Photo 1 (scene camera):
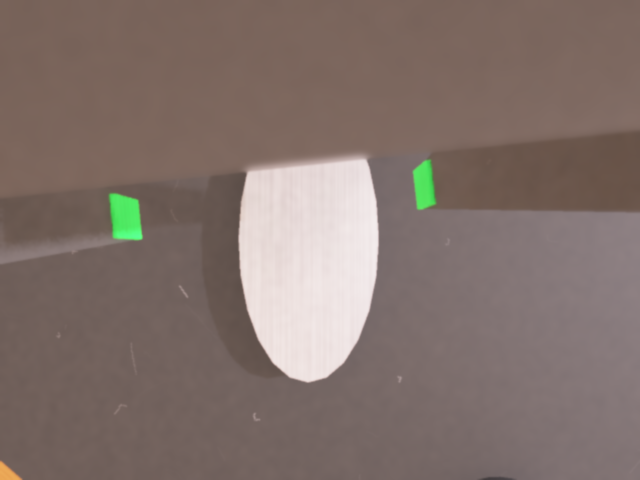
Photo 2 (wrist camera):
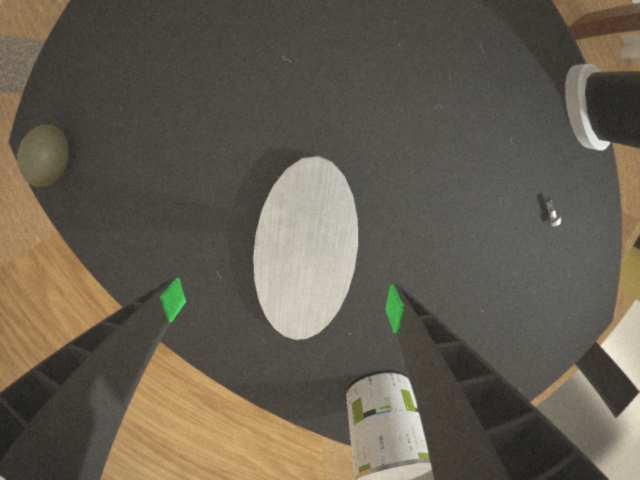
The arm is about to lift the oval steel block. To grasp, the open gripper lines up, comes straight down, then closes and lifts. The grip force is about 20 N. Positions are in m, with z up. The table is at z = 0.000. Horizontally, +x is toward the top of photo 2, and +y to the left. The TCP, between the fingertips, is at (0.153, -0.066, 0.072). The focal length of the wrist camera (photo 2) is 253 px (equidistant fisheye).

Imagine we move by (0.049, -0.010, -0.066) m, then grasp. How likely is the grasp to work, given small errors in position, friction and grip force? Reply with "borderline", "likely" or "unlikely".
unlikely

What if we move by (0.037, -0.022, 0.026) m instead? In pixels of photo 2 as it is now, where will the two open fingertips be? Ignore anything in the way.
(177, 241) and (474, 246)

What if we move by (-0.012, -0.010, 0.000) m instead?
(204, 310) and (402, 315)
